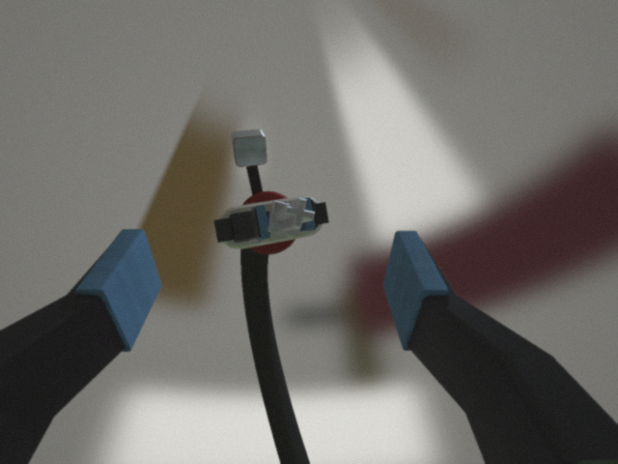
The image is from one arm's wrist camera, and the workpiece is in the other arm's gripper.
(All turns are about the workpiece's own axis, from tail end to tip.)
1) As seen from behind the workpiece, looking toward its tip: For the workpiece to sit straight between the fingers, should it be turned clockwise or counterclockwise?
clockwise

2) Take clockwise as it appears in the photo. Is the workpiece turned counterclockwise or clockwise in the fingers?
clockwise
